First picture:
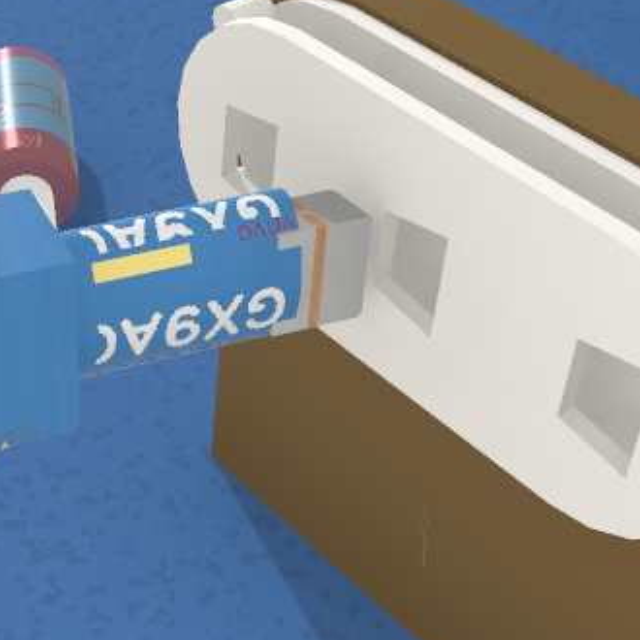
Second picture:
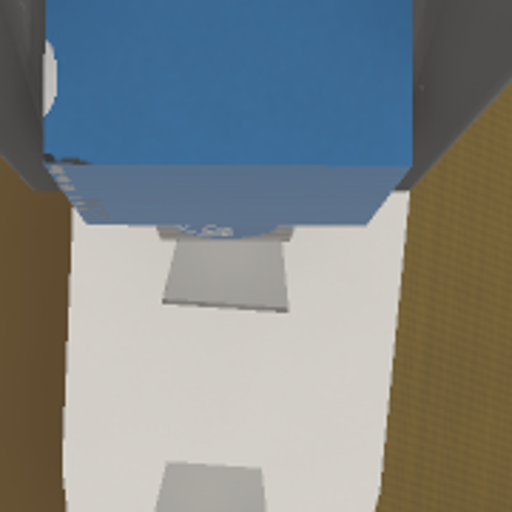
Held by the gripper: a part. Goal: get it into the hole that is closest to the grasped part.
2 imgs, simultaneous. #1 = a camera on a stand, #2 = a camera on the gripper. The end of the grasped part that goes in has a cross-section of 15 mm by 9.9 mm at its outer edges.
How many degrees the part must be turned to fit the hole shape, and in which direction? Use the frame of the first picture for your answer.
4° clockwise
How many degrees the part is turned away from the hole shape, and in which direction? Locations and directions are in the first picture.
4° counterclockwise
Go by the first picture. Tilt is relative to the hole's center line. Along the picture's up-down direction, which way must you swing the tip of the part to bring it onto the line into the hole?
Upward
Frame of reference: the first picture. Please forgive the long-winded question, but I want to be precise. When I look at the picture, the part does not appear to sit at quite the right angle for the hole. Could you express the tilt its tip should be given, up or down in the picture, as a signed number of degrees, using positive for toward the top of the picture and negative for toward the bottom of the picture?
+13°
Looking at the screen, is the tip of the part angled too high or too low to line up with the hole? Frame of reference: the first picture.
Too low
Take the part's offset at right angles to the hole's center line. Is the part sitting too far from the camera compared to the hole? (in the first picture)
Yes
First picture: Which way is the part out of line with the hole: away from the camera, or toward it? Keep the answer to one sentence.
It is out of line away from the camera.
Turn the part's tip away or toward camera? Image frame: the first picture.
away
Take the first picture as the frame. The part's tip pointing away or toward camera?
toward
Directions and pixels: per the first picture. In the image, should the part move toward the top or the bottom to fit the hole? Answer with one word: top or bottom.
bottom
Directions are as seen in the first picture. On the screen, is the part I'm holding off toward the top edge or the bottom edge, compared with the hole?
top
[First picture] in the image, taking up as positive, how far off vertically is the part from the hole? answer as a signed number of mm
+6 mm
